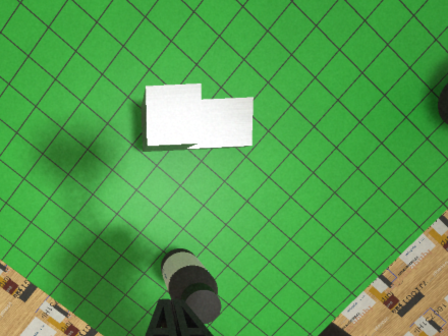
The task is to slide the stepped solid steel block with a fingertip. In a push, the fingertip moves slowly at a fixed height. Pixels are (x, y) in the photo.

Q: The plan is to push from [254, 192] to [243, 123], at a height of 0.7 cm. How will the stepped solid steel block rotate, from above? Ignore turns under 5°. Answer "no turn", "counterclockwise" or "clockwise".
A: counterclockwise
